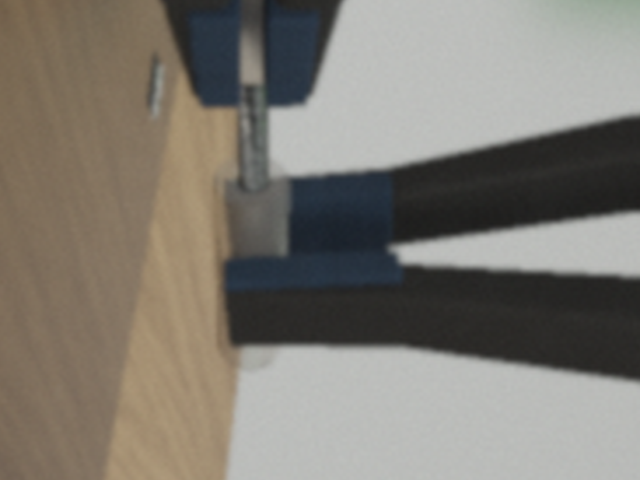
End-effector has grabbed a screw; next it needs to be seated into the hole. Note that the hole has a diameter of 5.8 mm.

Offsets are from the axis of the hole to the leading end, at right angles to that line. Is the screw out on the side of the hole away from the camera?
No
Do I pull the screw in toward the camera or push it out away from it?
Push it out away from the camera, 4.8 mm.
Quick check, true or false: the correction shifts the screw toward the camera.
False
